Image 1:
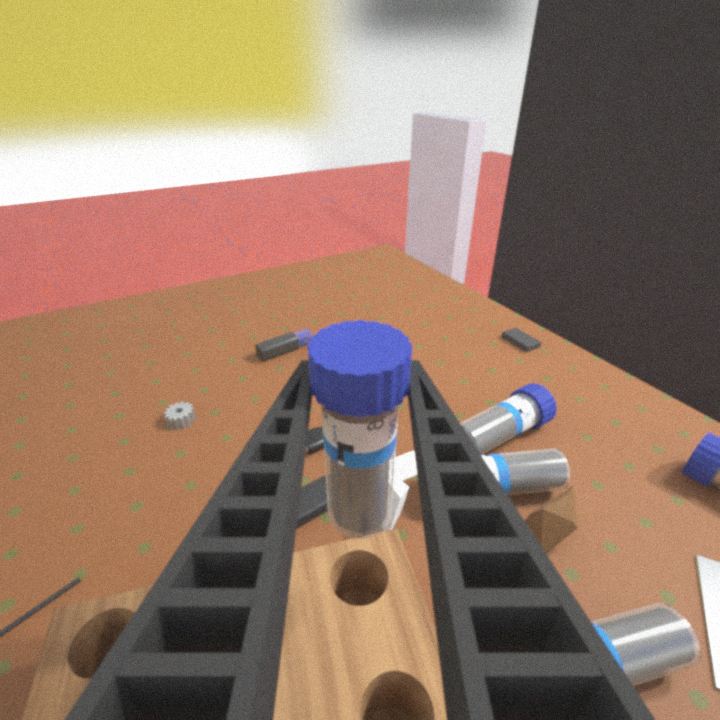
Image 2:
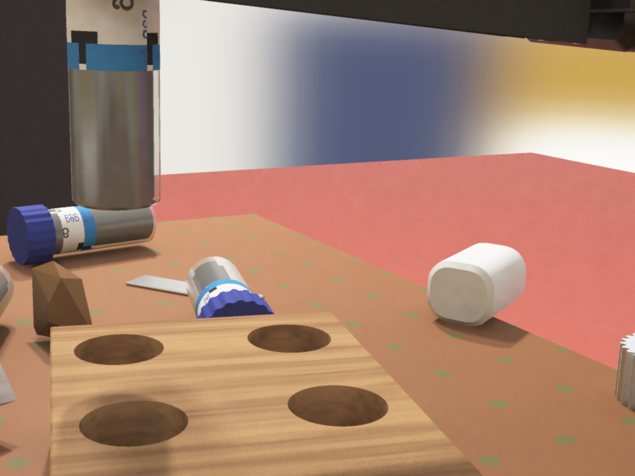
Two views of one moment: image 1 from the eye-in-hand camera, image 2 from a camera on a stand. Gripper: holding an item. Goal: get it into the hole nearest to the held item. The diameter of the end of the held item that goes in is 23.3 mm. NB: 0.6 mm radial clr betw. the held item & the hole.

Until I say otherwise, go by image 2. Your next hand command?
It's lined up and straight, so guide it straight in.
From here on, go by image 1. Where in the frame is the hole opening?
[359, 576]
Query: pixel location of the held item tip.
[359, 512]
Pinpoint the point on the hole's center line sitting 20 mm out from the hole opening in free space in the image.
[359, 547]
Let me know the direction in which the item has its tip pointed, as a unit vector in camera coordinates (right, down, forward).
[0.00, 0.83, 0.55]
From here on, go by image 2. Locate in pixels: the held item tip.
[117, 202]
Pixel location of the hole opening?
[119, 348]
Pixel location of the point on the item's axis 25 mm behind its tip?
[115, 108]
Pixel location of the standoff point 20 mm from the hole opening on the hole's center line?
[117, 279]
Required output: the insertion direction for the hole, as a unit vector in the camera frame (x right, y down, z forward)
[-0.03, 0.97, 0.23]
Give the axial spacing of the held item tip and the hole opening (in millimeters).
41.4
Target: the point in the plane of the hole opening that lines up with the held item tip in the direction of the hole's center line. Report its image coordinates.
[119, 348]
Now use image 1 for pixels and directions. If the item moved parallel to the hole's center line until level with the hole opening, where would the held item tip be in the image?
[359, 576]
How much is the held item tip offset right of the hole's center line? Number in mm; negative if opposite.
0.3
